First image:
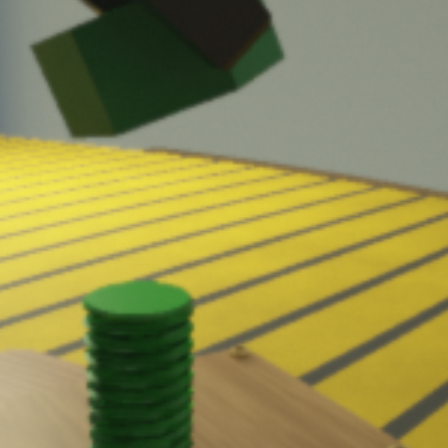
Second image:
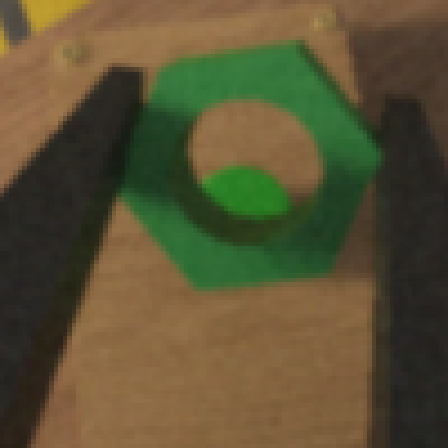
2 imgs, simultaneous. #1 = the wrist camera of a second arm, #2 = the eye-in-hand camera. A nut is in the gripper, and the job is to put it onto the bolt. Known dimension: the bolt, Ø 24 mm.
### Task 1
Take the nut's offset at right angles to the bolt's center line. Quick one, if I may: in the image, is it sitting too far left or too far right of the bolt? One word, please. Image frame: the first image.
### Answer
right

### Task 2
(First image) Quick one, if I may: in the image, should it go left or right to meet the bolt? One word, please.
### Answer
left

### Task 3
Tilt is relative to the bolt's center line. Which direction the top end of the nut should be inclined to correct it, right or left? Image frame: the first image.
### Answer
It should be inclined to the right.

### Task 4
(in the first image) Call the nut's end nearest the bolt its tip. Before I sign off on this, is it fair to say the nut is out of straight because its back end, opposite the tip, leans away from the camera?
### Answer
No

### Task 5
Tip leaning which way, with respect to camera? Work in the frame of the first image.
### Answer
Away from the camera.

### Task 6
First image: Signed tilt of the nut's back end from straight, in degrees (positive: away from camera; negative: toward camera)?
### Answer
-3°

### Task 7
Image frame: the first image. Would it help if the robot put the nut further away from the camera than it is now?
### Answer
Yes

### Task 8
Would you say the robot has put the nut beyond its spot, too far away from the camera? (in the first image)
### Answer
No
